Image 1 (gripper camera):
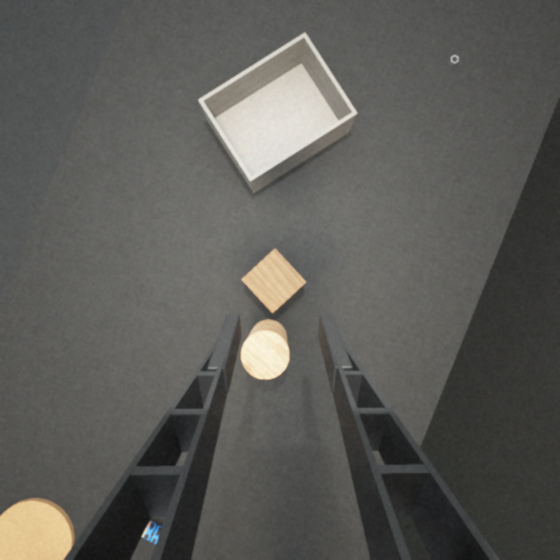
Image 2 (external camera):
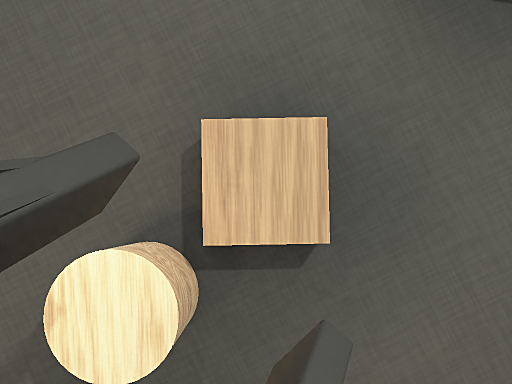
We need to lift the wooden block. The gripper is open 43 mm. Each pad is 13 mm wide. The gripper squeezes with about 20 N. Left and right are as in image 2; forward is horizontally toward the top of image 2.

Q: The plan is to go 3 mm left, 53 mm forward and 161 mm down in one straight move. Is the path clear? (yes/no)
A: no
